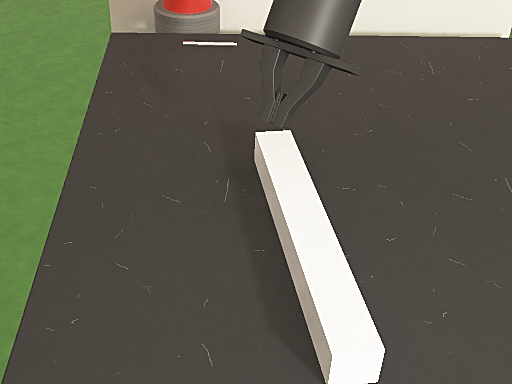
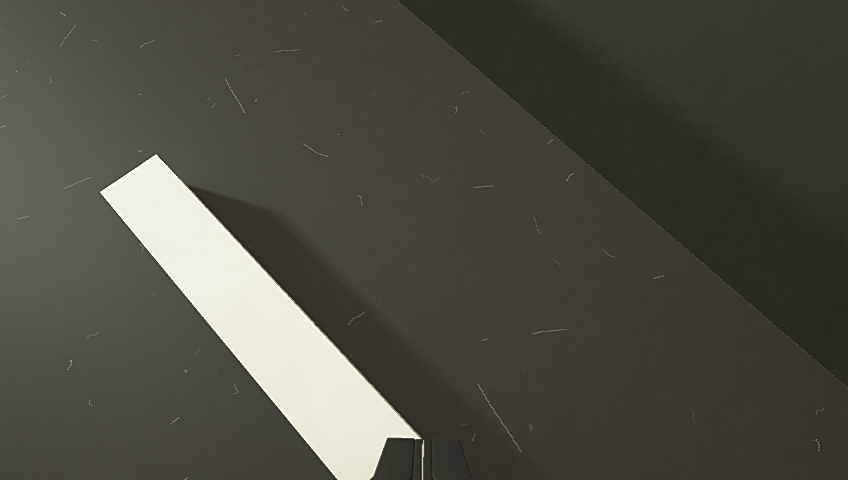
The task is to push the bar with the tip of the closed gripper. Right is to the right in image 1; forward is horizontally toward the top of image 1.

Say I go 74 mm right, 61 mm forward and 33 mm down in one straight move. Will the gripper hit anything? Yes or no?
No
